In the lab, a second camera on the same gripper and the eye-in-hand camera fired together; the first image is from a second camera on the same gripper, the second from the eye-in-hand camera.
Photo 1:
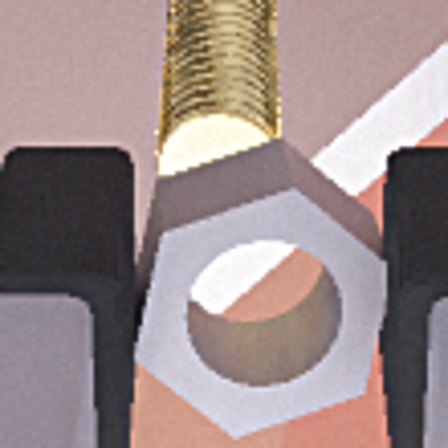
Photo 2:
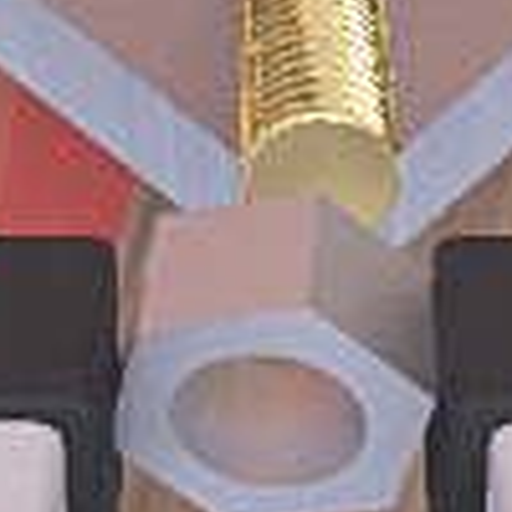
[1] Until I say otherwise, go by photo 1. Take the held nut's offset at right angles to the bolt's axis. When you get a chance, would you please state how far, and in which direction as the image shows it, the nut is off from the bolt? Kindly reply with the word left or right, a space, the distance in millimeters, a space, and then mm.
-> right 3.0 mm
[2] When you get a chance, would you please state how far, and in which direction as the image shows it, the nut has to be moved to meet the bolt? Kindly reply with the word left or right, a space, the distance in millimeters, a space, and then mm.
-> left 3.0 mm
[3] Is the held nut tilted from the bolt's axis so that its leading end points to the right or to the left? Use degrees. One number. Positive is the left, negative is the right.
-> 5.4
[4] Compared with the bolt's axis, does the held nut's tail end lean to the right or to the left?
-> right
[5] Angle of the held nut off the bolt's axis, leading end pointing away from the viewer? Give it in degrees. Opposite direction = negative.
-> 11.0
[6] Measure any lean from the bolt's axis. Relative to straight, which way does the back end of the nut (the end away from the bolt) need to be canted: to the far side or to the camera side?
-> Far side
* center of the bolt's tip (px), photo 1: (218, 165)
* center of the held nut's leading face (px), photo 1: (251, 253)
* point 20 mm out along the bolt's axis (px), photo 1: (215, 312)
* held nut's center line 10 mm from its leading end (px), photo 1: (264, 313)
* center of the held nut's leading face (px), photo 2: (281, 300)
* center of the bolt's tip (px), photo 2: (321, 182)
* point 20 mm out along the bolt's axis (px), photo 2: (330, 360)
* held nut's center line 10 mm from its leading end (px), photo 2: (268, 420)
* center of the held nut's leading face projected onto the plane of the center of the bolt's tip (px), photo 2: (279, 187)
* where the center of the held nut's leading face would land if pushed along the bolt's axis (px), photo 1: (251, 161)
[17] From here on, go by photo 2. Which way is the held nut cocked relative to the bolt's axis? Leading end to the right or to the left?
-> right
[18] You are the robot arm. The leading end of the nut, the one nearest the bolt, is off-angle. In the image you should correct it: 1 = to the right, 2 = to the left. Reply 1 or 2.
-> 2
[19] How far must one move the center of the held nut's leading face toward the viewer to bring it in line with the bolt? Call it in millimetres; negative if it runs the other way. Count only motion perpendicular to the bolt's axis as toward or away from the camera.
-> 0.4
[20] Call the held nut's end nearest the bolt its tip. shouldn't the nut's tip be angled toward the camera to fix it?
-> no
